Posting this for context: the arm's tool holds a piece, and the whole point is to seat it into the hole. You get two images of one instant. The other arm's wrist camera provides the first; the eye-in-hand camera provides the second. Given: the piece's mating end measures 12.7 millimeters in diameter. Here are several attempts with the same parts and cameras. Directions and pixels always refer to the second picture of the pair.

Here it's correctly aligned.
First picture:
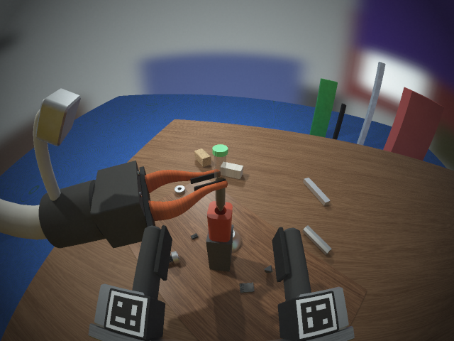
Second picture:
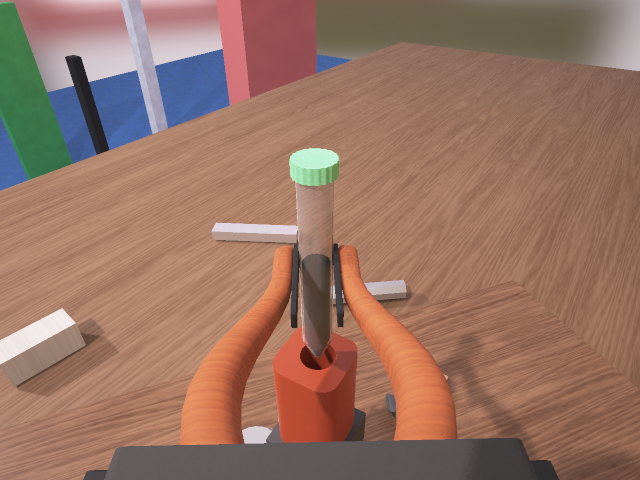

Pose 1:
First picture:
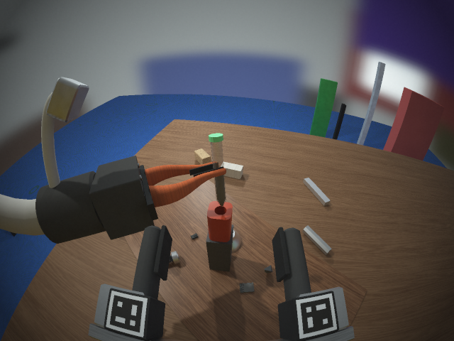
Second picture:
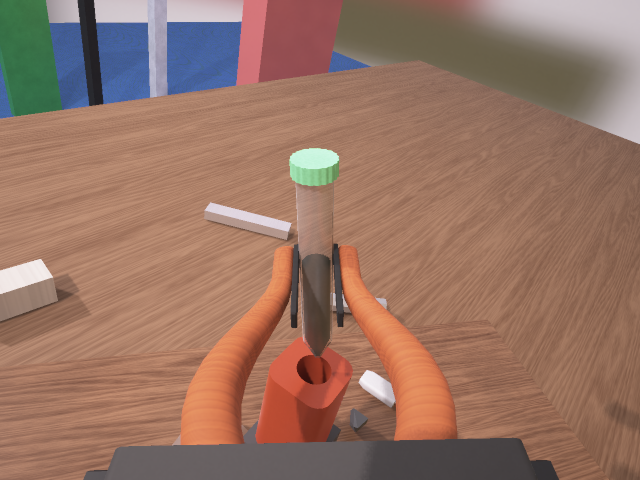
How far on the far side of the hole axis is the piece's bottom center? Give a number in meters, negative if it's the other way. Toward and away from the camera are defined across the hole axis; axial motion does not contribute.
0.0020

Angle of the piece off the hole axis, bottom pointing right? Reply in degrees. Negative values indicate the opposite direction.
12
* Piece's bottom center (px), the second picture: (317, 355)

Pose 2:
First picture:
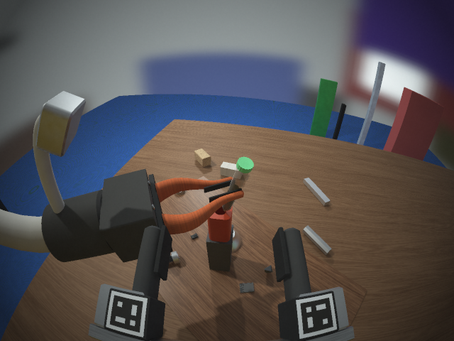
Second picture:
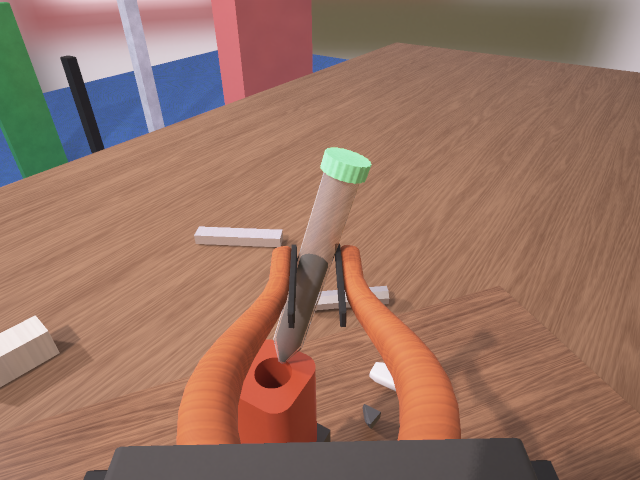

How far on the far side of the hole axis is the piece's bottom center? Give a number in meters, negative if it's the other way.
0.0040

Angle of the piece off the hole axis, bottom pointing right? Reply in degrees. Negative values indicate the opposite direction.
-17

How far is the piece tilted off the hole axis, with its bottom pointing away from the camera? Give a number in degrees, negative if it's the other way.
-3
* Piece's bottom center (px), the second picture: (282, 360)

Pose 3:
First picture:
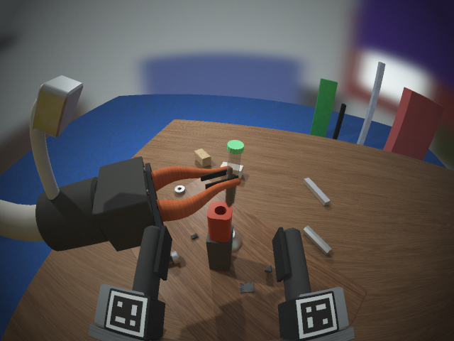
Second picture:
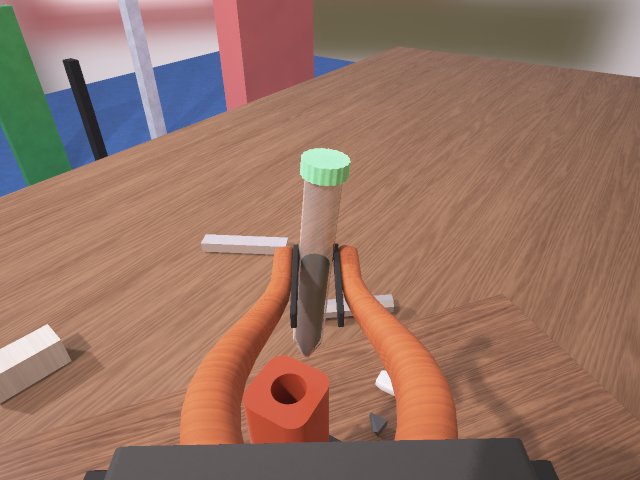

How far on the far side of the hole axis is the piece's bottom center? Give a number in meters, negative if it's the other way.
0.0080

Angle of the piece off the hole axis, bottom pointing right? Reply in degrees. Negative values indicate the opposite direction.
-5
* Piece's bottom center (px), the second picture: (306, 355)
